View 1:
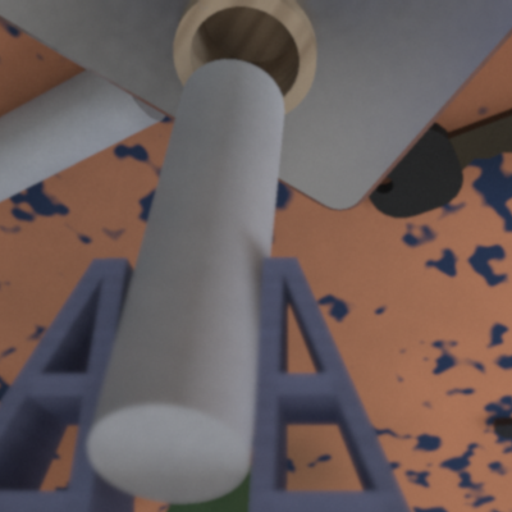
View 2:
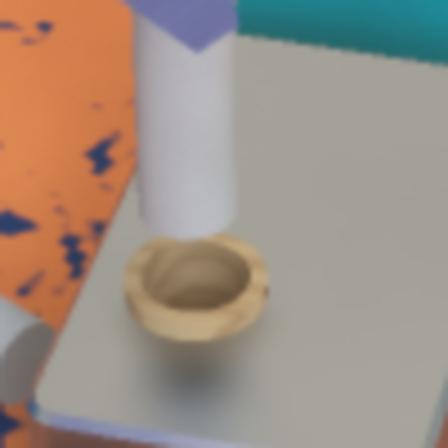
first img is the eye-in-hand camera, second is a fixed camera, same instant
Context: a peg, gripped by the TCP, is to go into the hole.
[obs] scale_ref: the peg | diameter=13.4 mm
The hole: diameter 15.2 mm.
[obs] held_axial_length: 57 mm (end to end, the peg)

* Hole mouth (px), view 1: [244, 60]
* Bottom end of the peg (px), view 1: [233, 107]
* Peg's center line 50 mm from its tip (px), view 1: [180, 395]
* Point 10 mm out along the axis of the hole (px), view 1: [238, 96]
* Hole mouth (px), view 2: [195, 275]
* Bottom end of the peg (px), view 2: [188, 207]
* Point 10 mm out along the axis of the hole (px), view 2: [194, 219]
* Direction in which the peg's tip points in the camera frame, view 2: [0.02, 0.69, 0.72]
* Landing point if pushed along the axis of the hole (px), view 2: [189, 274]
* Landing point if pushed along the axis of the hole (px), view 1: [240, 64]
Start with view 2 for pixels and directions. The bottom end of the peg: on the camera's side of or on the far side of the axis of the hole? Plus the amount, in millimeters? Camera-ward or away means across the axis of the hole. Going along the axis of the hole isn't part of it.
Far side, 0.4 mm
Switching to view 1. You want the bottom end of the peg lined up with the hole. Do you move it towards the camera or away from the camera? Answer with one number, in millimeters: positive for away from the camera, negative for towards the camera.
-0.8
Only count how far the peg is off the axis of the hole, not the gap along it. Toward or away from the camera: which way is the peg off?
Away from the camera
